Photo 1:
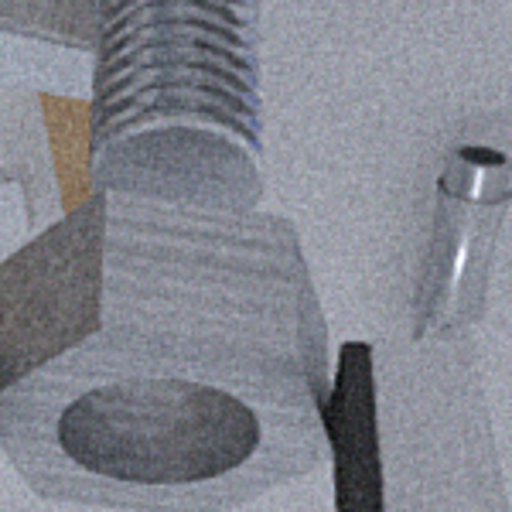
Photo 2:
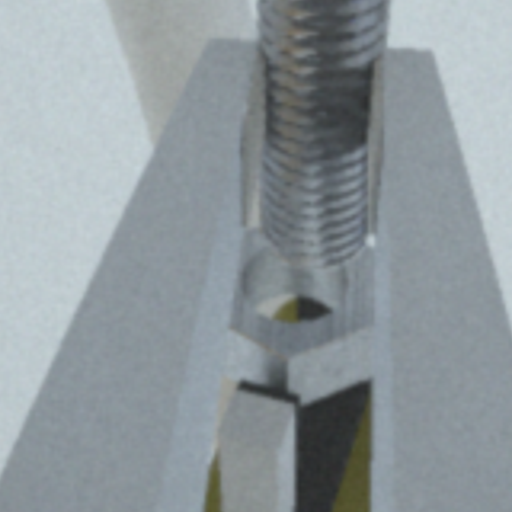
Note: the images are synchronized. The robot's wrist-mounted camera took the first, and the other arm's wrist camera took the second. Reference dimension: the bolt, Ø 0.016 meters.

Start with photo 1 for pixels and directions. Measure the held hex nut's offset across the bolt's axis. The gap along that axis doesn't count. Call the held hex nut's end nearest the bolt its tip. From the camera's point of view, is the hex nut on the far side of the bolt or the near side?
The far side
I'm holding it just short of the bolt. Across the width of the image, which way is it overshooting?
To the left.
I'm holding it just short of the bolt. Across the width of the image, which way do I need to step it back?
To the right.
